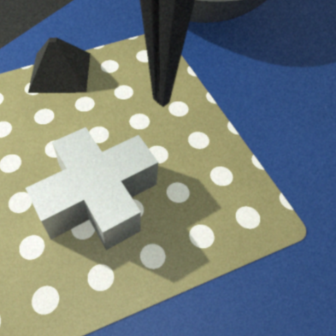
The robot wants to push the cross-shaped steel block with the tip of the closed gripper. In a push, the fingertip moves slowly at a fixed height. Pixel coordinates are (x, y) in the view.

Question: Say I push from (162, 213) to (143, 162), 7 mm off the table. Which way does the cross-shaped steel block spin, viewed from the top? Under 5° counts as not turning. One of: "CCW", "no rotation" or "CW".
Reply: CCW
